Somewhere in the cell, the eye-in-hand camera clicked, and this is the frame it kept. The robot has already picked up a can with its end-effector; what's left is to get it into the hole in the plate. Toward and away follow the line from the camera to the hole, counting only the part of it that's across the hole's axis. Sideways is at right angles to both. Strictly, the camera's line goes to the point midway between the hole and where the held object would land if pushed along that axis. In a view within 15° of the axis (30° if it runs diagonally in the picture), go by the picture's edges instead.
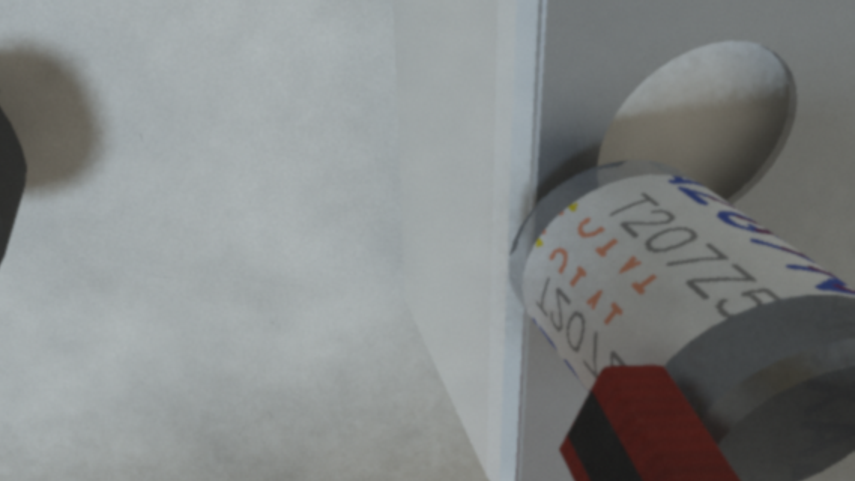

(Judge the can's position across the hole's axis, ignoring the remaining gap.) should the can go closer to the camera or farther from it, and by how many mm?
farther from the camera, 6.7 mm

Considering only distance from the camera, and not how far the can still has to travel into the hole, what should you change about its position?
Move it farther from the camera

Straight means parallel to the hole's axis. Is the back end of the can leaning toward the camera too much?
Yes

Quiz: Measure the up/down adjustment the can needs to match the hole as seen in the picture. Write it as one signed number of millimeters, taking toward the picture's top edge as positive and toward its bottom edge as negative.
+22.0 mm
